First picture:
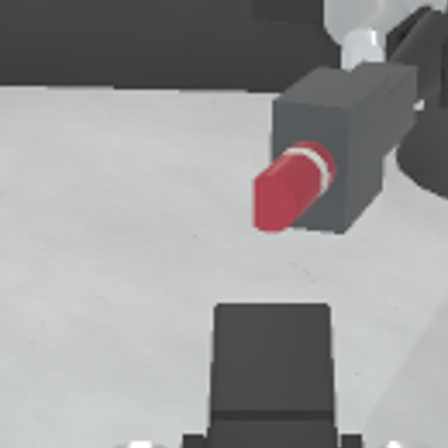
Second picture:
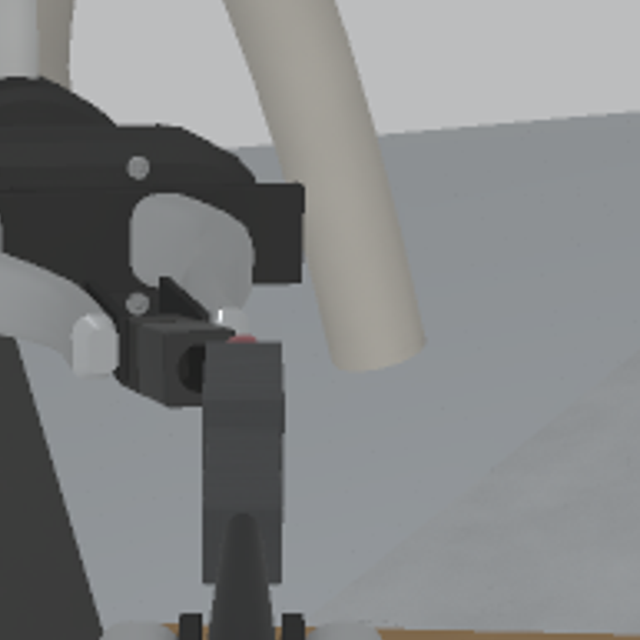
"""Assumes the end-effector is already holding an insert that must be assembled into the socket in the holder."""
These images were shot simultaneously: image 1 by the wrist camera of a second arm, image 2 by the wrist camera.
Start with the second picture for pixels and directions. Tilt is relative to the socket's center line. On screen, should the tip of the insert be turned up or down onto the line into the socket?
down

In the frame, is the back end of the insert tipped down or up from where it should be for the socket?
down

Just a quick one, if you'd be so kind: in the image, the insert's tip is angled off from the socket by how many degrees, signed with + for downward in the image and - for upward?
-19°

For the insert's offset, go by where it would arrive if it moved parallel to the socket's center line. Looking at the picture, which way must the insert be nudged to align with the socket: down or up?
Down

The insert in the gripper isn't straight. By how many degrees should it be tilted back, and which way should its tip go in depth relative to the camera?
11°, tip toward the camera
